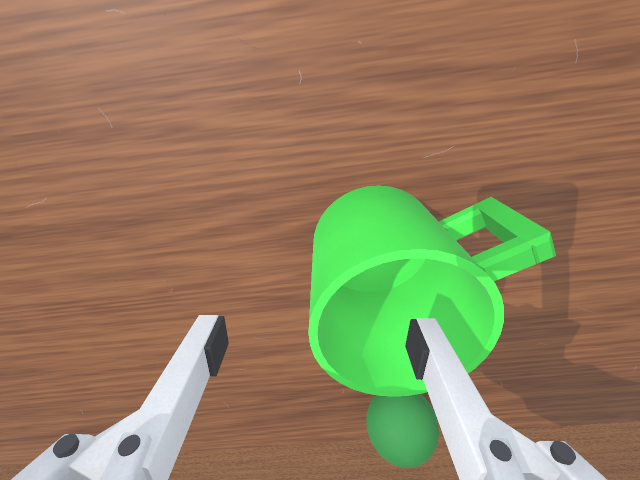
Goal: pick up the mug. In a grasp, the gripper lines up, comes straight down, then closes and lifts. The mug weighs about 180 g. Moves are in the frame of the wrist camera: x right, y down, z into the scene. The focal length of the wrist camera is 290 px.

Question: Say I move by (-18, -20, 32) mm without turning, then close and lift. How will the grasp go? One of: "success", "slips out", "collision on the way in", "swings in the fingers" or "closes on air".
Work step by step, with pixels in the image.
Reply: Open fingertips: (211, 272) and (353, 274)
Their height above the table: 35 mm
Way in: clear.
The fingers overlap it by 41 mm from their tips.
Width at the pads: 3 mm
Once gripped, the pads press on it about 10° from head-on.
Weight: about 180 g
Center of mass: (393, 267), 41 mm horizontally from the middle of where it's gripped
The pads can hold that.
Answer: success
